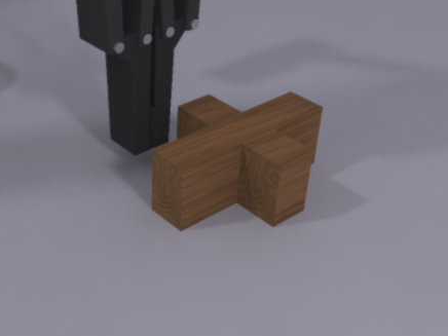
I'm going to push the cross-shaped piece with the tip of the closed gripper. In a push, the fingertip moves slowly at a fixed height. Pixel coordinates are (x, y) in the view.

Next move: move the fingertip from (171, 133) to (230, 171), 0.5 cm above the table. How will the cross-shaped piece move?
It slides along with almost no turn.
